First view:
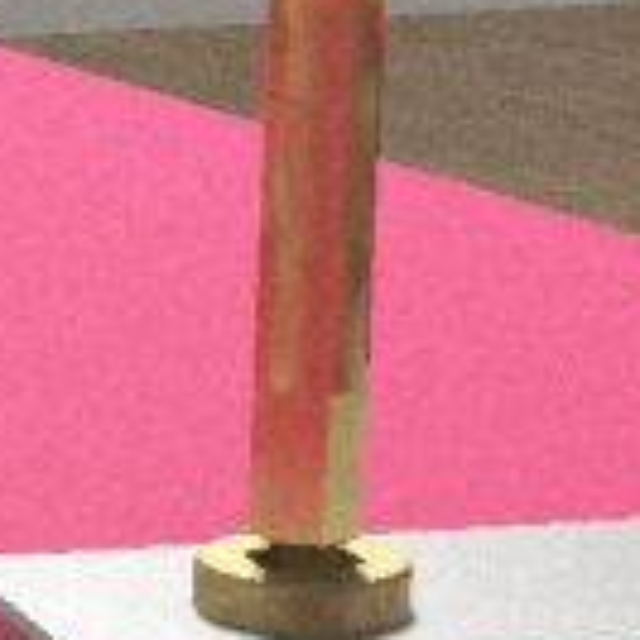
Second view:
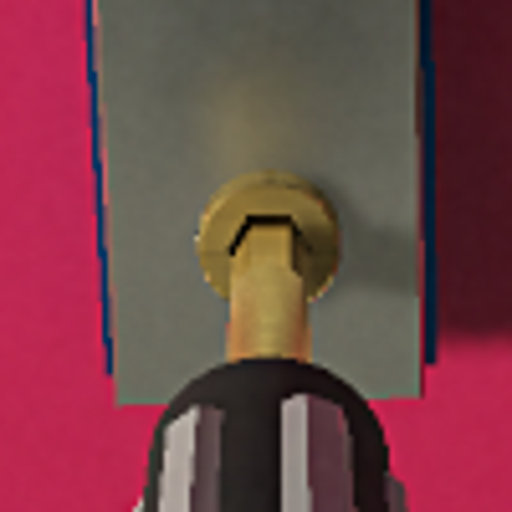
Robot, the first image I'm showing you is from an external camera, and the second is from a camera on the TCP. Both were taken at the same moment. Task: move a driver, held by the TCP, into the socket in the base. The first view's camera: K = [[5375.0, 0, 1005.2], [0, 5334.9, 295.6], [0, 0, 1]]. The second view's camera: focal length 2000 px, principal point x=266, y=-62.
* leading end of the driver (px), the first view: x=303, y=538
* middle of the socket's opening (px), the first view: x=303, y=557
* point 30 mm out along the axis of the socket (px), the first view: x=325, y=81
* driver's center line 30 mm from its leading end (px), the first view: x=324, y=61
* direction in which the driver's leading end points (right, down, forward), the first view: [-0.07, 0.98, 0.20]
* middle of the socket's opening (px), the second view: x=269, y=249
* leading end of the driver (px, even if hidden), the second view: x=270, y=255
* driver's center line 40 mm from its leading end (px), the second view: x=268, y=474
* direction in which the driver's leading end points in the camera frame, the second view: [0.01, -0.25, 0.97]
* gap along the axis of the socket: 1.2 mm
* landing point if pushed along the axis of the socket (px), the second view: x=270, y=250
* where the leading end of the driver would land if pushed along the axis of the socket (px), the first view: x=302, y=557
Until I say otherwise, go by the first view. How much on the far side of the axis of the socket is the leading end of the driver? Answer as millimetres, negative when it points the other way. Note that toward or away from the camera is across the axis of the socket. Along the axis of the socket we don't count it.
-0.1
